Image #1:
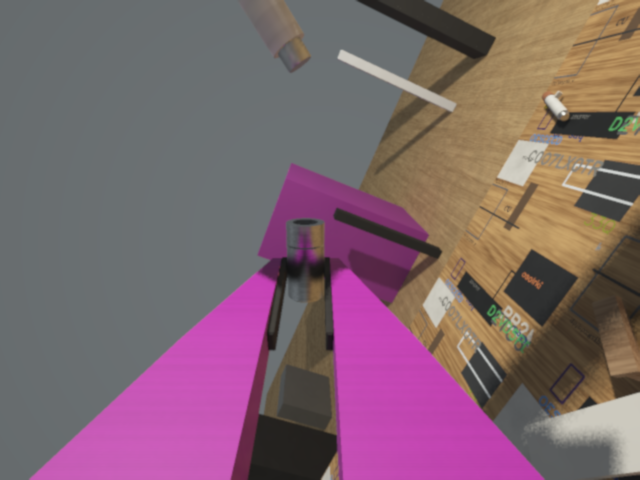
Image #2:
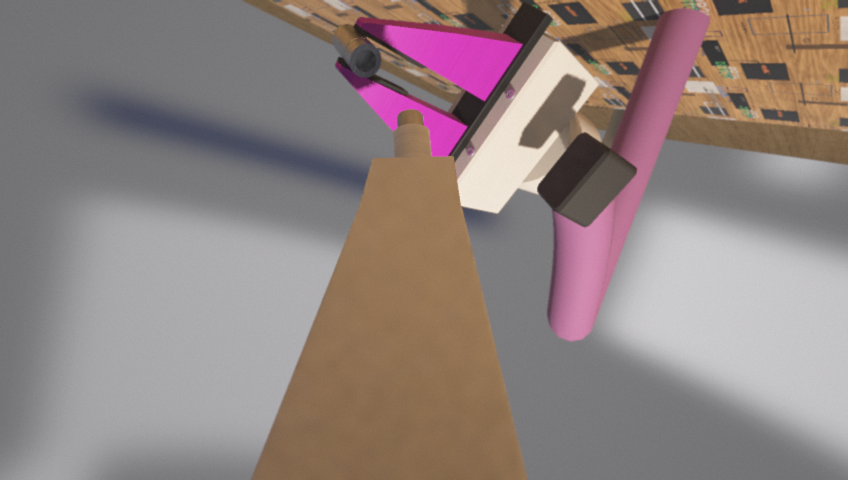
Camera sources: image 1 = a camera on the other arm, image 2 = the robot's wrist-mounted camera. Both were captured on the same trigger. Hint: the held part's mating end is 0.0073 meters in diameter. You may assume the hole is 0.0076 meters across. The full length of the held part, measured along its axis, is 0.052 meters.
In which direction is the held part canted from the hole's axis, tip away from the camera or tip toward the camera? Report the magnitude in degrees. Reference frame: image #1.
Away, 1°
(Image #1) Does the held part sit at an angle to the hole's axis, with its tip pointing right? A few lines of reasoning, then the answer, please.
Tip at (300, 64)
10 mm back along its center line: (278, 29)
If it were straight, that would be at (299, 22)
The difference has a component of 21.4 px left
At about 3.83 px/mm, that's 21.4 / 3.83 = 5.6 mm
Its back end leans asin(5.6 / 10) = 34° that way, so its tip points right
Answer: Yes
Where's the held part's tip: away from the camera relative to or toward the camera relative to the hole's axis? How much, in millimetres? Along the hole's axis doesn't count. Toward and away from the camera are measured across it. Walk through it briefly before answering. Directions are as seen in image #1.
Image #1: tip at (300, 64), hole at (305, 222)
Image #2: tip at (410, 116), hole at (365, 61)
Let g be the gap along the axis, d the offset away from image #1's camera, and s the offset to the right in image #1
s ≈ -0.8 mm
In image #1 it looks 42.4 mm out along the axis: 0.98 g + 0.22 d = 42.4
In image #2 it looks 18.0 mm out along the axis: 0.43 g - 0.84 d - 0.32 s = 18.0
Solving: g = 43.1 mm, d = 0.9 mm
Answer: Away, 0.9 mm
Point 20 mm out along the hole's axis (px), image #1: (304, 153)
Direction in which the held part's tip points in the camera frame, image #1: [0.56, 0.79, 0.26]
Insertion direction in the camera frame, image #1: [0.00, 0.96, 0.27]
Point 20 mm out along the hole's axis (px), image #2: (385, 83)
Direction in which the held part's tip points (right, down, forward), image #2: [-0.07, -0.95, 0.31]
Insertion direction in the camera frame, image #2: [-0.41, -0.62, 0.67]
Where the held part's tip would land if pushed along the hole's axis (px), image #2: (362, 61)
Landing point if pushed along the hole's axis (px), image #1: (302, 221)
